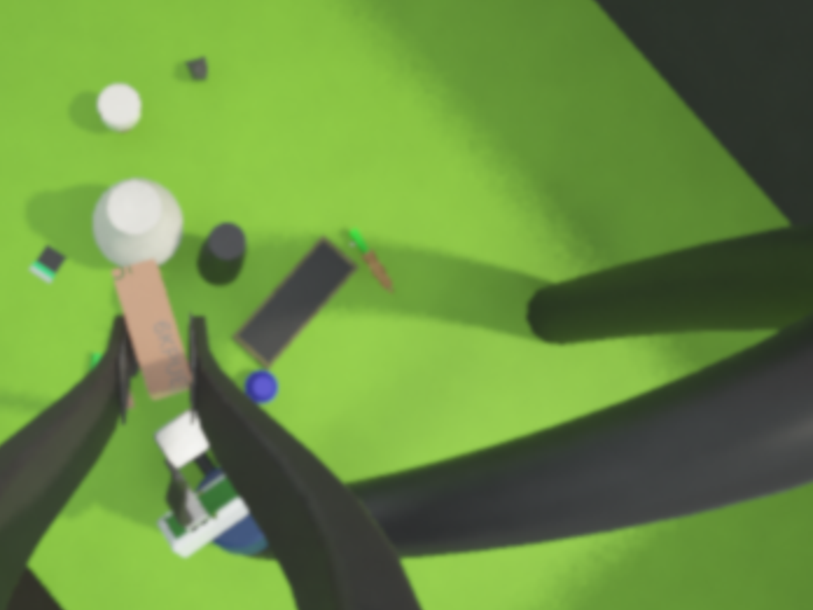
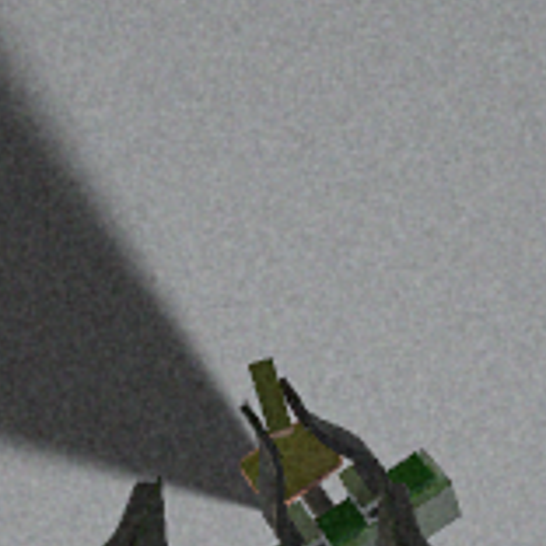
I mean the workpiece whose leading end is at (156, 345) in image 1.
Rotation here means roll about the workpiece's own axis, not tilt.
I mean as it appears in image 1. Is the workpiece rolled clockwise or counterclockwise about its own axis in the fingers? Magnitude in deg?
17° counterclockwise

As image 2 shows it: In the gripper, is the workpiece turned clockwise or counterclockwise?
Clockwise

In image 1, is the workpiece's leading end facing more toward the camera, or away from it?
Away

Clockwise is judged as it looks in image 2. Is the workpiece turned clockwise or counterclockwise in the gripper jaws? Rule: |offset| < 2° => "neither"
Clockwise
